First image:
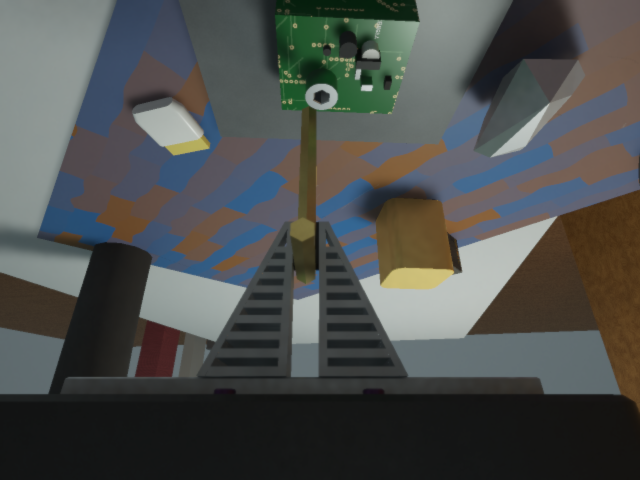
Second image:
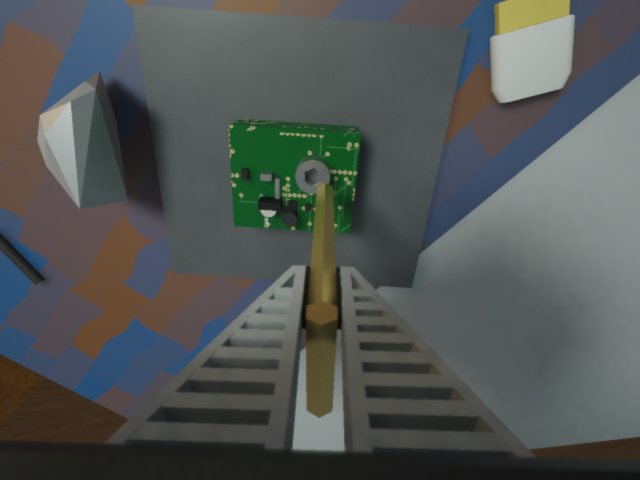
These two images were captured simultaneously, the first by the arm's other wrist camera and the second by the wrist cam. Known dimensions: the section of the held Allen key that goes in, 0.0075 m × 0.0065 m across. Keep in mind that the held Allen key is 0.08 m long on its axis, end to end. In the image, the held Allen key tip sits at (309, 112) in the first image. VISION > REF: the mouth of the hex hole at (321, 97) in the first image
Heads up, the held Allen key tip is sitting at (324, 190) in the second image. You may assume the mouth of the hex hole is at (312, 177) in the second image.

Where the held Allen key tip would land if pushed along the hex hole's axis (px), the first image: (309, 93)
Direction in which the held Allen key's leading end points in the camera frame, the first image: [0.00, -0.88, 0.48]
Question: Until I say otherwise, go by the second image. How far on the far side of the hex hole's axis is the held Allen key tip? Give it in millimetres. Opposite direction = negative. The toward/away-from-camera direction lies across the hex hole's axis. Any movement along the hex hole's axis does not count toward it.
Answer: 2
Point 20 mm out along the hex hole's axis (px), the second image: (310, 192)
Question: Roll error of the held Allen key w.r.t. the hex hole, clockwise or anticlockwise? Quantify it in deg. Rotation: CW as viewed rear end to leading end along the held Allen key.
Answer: Anticlockwise, 3°
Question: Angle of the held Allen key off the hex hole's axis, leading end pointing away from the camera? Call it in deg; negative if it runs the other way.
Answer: -3
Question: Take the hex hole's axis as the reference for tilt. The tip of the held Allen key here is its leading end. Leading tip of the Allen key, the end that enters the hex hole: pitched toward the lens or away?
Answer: Toward the lens
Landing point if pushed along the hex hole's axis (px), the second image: (325, 182)
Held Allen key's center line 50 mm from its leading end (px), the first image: (307, 204)
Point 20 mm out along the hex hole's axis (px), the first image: (321, 130)
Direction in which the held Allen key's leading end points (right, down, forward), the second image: [0.02, -0.50, 0.87]
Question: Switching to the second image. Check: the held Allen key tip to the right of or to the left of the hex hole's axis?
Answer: Right
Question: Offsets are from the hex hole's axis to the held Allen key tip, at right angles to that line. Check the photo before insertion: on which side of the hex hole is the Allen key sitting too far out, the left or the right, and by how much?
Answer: The right, 5 mm
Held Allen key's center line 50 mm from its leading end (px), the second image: (323, 257)
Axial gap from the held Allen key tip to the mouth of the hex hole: 11 mm
